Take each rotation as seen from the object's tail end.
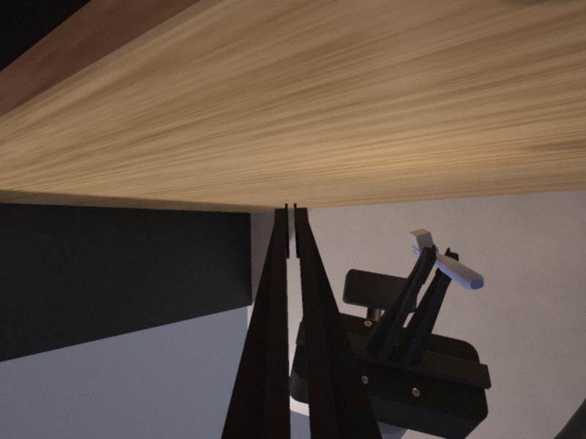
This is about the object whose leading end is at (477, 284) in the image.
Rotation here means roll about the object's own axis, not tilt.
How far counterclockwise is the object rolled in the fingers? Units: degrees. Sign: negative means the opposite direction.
-28.5
